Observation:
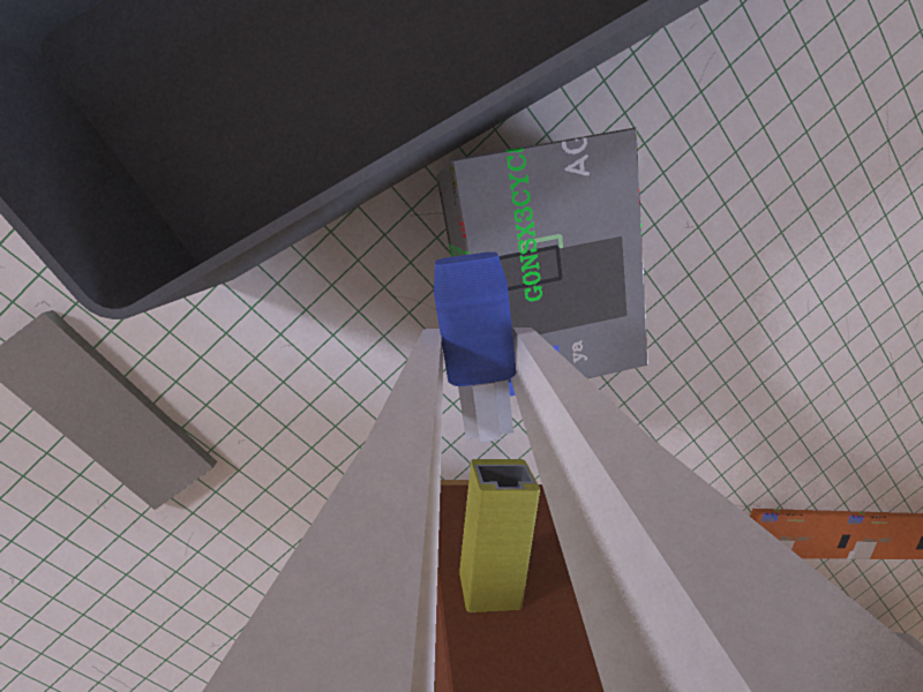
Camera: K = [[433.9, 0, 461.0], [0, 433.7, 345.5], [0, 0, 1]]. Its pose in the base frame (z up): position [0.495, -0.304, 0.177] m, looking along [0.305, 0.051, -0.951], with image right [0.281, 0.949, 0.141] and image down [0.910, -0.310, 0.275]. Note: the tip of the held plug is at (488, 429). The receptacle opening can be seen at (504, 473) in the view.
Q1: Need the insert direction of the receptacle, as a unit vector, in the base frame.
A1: [0.93, -0.37, 0.00]

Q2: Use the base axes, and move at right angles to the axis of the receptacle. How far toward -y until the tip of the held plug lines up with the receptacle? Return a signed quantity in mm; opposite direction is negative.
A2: -3.8

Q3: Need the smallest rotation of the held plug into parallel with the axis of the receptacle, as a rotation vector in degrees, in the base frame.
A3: [-1, -2, -13]

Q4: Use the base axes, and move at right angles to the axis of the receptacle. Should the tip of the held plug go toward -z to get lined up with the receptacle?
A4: no

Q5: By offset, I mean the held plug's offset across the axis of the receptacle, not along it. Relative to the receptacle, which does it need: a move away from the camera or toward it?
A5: toward

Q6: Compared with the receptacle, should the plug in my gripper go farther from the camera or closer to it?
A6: It should go closer to the camera.

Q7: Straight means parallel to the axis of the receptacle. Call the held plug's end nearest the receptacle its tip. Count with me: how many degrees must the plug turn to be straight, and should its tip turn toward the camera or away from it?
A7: 5.6 degrees, toward the camera.
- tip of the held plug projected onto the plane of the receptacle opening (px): (484, 465)
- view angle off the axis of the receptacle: 59.0 degrees
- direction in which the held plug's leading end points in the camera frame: [0.14, 0.94, 0.33]

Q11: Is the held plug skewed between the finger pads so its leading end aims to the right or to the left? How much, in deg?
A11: right, 7.4 degrees

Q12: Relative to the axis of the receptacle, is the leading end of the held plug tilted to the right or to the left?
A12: right

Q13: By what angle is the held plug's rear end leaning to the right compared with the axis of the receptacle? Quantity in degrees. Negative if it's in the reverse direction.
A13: -12.1
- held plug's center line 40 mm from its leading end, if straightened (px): (507, 266)
